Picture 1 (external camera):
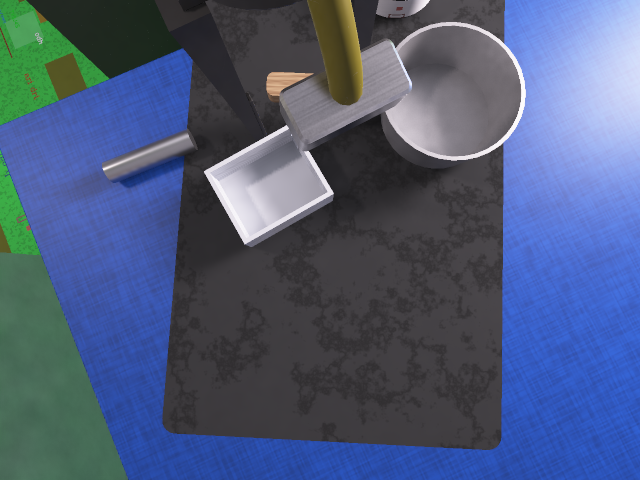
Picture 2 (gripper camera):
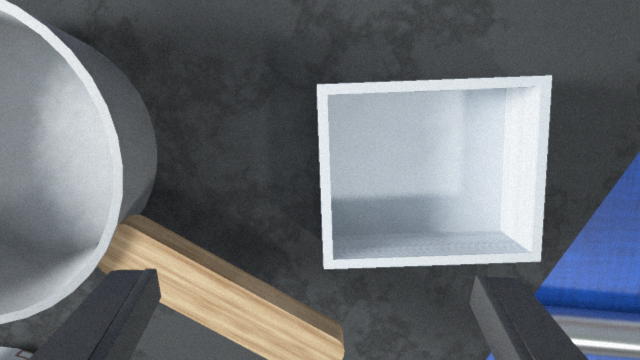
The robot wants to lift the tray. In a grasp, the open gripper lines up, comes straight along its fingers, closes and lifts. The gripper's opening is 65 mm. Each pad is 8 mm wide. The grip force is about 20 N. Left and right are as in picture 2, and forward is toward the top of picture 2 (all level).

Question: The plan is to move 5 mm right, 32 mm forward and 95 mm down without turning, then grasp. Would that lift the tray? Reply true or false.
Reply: true

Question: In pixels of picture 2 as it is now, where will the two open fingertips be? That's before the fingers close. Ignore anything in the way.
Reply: (250, 112) and (407, 116)

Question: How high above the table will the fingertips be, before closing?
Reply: 28 mm

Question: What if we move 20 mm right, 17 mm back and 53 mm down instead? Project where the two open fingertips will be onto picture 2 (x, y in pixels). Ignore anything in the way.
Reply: (280, 264) and (472, 268)

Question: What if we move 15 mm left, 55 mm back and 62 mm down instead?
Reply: (190, 349) and (363, 353)

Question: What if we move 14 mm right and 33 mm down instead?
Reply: (250, 233) and (479, 238)

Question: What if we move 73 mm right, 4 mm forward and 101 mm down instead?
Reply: (410, 176) and (558, 179)

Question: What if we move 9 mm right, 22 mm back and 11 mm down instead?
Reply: (220, 348) and (487, 353)

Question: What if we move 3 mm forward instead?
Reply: (158, 269) and (472, 276)
